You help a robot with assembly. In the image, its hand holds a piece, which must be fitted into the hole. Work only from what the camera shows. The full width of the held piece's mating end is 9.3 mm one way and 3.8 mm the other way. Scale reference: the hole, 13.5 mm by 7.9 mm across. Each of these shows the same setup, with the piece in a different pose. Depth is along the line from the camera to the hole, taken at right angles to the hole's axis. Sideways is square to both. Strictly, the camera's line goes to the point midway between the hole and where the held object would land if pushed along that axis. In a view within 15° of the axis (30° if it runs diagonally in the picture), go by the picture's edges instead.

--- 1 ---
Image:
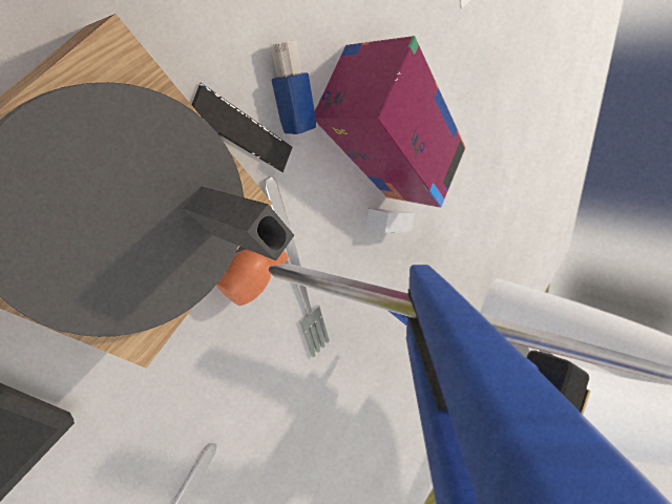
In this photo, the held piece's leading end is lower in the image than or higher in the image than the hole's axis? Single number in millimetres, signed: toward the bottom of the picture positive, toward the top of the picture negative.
10

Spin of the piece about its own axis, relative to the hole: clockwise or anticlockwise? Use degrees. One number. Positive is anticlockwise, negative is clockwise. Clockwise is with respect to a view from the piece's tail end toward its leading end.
40

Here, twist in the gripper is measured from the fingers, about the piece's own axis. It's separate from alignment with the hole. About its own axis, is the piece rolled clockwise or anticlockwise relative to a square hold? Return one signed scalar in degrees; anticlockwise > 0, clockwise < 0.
-7

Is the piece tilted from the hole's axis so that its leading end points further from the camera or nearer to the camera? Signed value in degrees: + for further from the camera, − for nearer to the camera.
-2

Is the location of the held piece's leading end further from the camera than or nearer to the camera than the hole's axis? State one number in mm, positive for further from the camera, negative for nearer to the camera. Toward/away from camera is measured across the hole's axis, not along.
5

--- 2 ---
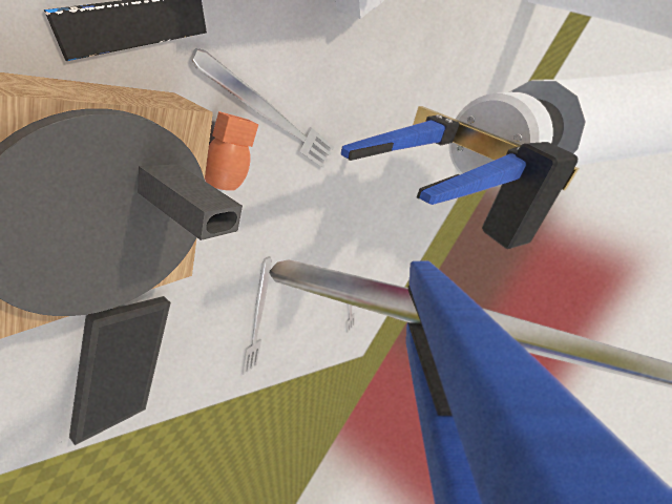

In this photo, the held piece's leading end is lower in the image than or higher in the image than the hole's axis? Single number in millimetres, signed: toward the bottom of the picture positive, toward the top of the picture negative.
3

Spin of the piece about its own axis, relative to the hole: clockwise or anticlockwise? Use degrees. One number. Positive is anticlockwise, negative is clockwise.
28

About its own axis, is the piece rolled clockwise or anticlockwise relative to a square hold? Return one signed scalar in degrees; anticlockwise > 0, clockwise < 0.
28

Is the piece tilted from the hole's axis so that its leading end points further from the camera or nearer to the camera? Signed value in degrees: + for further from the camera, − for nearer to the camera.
15

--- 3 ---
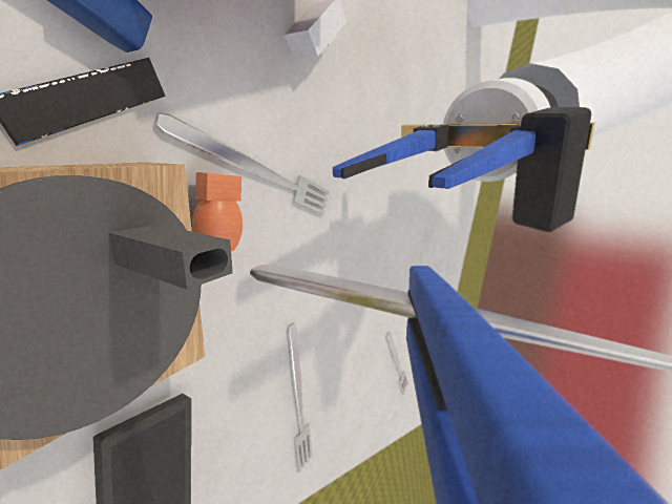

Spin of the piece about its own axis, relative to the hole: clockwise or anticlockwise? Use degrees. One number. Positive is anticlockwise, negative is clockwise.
0

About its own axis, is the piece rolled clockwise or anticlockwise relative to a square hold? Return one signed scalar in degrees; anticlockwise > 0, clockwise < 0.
0

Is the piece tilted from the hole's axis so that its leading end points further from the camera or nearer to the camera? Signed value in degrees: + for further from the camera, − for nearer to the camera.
-7

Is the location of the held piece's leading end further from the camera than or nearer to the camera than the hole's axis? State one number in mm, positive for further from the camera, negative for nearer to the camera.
10

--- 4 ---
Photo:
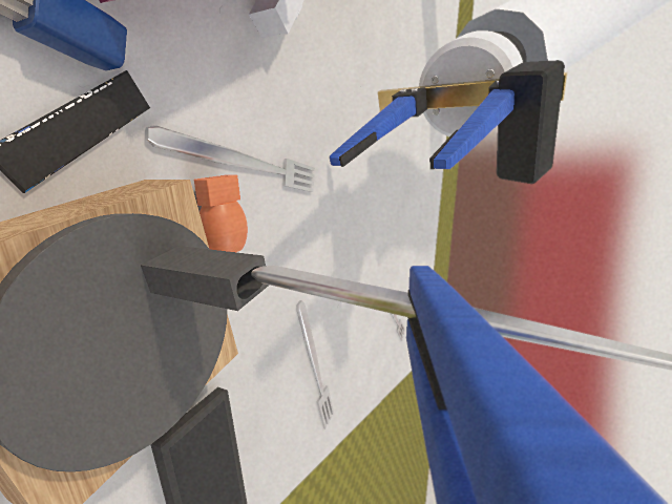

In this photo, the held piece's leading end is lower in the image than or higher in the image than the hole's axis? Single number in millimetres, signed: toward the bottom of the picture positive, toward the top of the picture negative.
-4

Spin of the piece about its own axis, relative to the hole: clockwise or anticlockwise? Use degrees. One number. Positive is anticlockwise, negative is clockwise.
-10

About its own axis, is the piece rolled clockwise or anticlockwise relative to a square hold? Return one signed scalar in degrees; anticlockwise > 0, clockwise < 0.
0

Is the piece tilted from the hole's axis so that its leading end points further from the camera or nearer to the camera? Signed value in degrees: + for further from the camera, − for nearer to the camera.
-1

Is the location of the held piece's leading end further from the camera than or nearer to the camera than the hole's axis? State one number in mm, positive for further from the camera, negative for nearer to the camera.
-2

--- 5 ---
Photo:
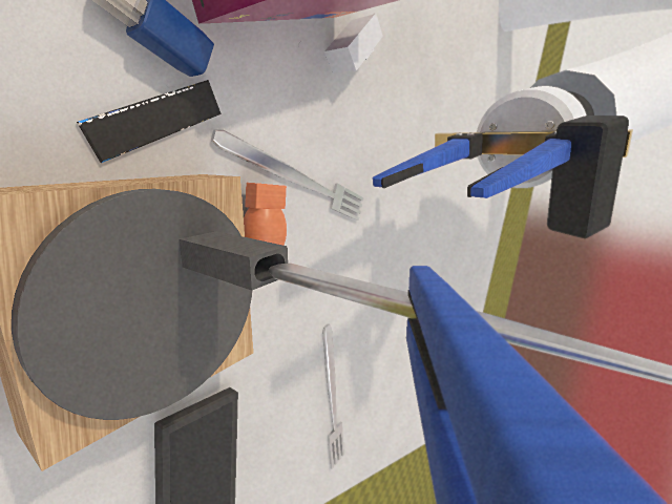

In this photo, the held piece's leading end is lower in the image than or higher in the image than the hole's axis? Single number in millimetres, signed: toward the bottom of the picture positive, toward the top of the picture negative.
0

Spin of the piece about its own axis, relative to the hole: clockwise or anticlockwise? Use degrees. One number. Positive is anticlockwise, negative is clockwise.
0

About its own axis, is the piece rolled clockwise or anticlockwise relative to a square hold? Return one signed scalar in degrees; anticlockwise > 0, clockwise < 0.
0

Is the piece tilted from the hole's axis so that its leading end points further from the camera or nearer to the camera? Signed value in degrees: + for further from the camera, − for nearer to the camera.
0

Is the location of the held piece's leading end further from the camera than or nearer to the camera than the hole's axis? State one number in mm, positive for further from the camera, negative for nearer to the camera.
0

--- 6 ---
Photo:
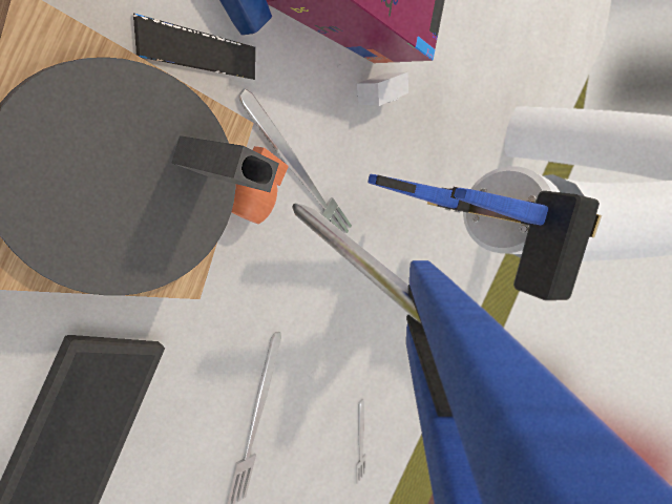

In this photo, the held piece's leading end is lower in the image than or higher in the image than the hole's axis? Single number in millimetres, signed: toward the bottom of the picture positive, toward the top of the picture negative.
8

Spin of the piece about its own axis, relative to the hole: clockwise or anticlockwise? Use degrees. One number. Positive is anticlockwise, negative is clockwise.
5

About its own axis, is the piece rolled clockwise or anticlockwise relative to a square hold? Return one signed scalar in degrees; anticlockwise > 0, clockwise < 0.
-18

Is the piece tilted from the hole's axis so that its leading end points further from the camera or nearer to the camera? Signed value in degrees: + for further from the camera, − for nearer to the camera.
3

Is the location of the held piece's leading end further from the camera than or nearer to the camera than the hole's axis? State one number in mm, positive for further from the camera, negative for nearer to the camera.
4

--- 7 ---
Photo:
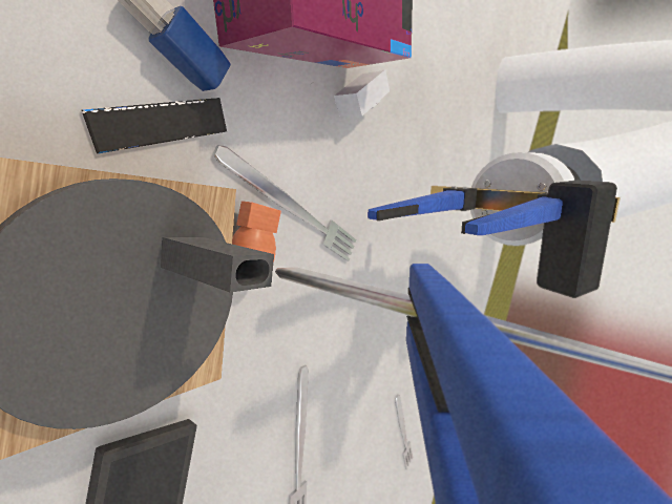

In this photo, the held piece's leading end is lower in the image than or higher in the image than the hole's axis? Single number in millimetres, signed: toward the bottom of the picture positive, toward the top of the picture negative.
-3

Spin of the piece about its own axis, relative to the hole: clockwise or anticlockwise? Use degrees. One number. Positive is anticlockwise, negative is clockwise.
-1

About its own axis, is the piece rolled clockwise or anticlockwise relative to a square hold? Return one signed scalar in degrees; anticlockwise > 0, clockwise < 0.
-13

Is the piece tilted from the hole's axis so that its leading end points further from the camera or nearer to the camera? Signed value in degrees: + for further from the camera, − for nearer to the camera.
4

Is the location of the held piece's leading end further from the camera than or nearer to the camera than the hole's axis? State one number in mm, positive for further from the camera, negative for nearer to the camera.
11

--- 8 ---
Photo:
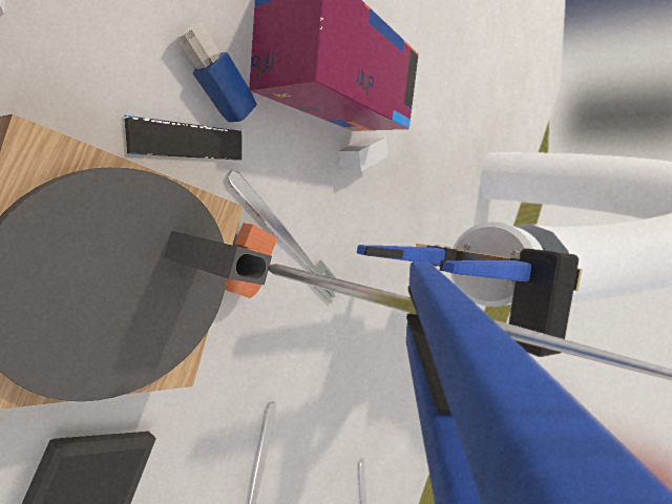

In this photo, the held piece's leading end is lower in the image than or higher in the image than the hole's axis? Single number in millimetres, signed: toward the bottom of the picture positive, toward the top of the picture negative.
-1

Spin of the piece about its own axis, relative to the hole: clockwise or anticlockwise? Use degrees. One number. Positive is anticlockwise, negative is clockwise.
0

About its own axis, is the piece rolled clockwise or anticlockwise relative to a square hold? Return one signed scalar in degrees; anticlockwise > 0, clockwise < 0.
-25

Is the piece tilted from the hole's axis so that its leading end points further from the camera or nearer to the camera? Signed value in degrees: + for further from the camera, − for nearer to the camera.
0

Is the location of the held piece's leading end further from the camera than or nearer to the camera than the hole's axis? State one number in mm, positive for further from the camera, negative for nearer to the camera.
-1
